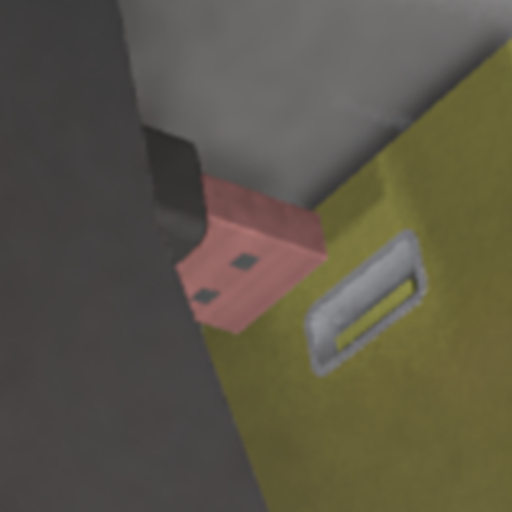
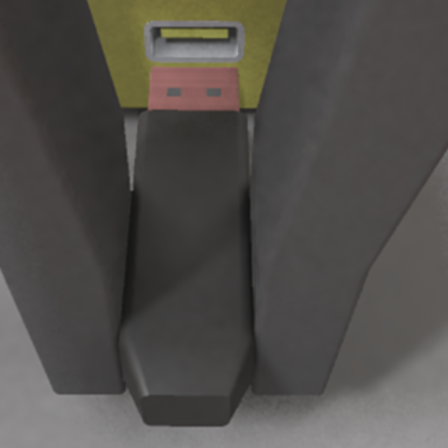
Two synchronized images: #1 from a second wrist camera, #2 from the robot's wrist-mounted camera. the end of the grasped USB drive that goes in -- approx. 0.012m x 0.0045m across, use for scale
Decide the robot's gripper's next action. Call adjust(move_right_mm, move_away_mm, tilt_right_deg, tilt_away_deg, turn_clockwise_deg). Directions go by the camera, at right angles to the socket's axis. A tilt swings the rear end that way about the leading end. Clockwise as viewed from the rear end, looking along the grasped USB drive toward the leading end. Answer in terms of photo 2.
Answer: adjust(-0.2, -0.3, 0, 0, 0)
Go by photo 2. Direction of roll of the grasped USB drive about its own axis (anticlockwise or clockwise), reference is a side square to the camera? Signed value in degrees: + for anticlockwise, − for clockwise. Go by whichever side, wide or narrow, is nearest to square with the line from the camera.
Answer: 2
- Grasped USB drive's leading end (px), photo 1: (279, 275)
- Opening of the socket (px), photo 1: (363, 304)
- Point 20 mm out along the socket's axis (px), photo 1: (159, 236)
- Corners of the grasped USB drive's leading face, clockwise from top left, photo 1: (231, 290), (321, 212), (330, 259), (238, 335)
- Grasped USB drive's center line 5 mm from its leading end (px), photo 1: (228, 258)
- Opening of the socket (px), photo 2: (194, 42)
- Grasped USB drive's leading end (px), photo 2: (194, 79)
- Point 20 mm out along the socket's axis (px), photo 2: (192, 133)
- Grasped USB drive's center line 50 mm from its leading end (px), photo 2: (186, 380)
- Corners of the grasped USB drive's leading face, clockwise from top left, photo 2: (151, 65), (238, 66), (237, 92), (152, 92)
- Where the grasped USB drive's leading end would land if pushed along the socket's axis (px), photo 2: (195, 43)
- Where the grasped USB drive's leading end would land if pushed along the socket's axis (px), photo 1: (361, 302)
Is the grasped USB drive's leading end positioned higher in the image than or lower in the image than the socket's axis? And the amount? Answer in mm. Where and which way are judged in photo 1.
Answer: 0 mm
